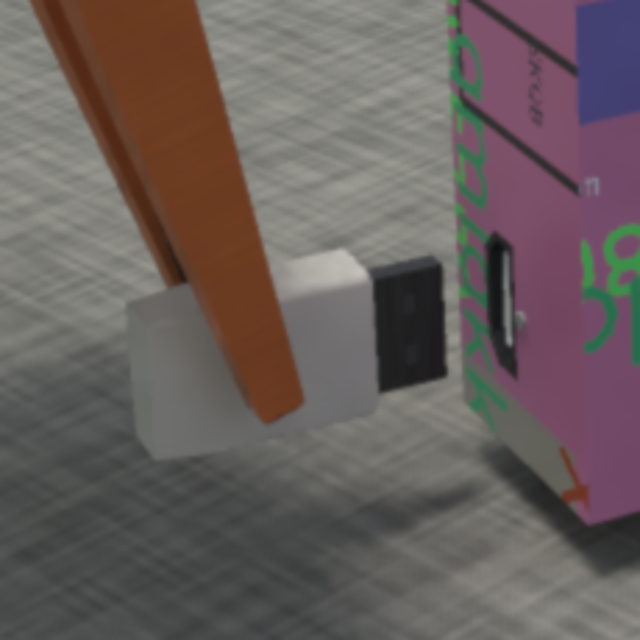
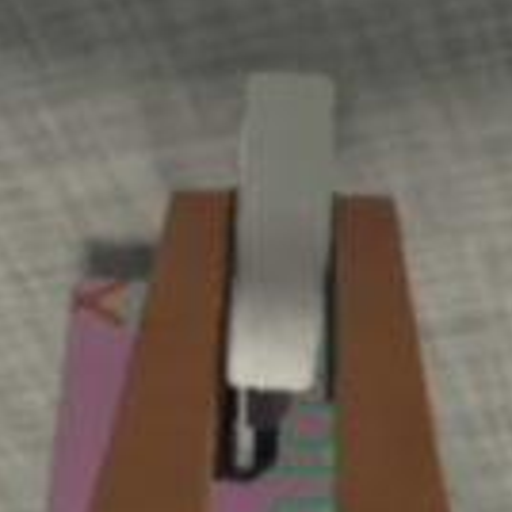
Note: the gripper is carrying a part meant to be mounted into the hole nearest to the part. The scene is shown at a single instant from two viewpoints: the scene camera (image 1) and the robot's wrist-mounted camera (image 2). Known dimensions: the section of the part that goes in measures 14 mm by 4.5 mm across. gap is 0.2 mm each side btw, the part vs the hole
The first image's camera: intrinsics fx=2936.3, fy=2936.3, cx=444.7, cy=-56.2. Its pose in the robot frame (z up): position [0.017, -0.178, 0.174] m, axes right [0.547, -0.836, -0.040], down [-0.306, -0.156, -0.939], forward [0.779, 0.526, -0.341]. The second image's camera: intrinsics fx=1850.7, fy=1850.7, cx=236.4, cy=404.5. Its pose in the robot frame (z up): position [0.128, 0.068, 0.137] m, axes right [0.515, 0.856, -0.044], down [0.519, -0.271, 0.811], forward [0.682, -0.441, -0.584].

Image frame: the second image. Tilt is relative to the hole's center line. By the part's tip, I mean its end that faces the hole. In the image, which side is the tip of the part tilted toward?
Left
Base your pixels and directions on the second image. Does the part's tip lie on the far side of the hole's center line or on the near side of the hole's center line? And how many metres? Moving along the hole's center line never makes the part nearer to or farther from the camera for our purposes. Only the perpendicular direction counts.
0.0006 m to the far side
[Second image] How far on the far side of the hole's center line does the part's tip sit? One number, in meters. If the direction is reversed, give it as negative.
0.0006
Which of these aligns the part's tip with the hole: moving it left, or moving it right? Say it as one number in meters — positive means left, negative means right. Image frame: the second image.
0.0022
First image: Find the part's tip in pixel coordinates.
(438, 312)
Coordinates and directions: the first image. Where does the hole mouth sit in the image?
(500, 301)
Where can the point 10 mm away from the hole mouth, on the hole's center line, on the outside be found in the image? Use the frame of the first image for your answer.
(419, 322)
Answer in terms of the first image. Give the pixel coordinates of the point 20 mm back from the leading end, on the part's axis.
(268, 352)
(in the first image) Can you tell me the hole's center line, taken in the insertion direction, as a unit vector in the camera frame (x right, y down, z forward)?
[0.90, -0.18, 0.39]
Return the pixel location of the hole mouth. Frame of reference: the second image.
(246, 416)
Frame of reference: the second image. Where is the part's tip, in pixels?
(268, 374)
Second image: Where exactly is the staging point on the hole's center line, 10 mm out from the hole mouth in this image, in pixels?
(247, 359)
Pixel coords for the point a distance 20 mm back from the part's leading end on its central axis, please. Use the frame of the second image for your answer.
(279, 247)
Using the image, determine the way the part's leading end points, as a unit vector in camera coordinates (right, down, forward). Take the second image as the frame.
[-0.04, 0.58, 0.81]
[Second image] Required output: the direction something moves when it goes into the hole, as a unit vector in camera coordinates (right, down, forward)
[-0.01, 0.58, 0.81]
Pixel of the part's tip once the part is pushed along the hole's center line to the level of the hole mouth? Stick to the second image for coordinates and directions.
(266, 412)
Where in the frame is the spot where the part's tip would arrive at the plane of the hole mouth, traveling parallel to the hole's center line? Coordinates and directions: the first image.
(492, 298)
